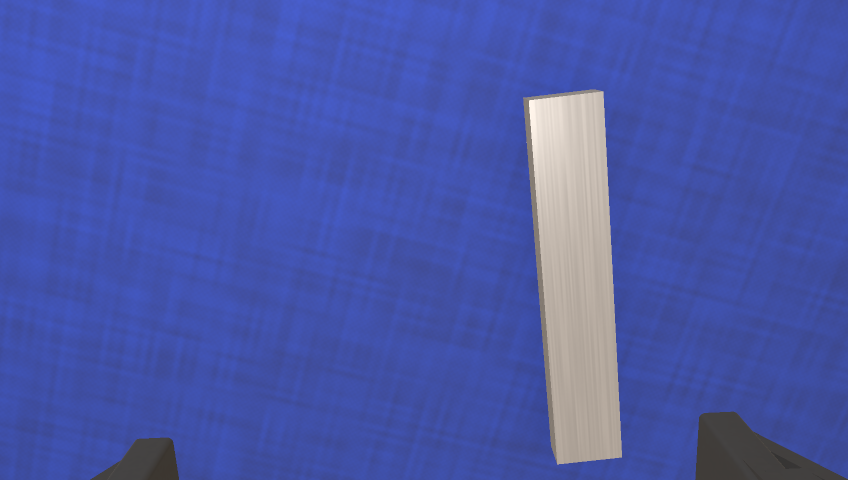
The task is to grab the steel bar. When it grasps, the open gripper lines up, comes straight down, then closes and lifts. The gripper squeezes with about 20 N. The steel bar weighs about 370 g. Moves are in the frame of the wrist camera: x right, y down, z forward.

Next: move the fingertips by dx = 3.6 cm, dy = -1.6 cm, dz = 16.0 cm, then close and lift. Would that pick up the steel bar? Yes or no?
Yes

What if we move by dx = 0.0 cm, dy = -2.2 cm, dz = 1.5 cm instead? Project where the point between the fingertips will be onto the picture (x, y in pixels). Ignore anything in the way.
[436, 312]

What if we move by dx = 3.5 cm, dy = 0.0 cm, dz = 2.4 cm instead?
[633, 430]

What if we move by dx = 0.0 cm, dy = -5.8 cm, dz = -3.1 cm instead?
[443, 9]

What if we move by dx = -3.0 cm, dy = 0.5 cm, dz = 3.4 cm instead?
[280, 444]
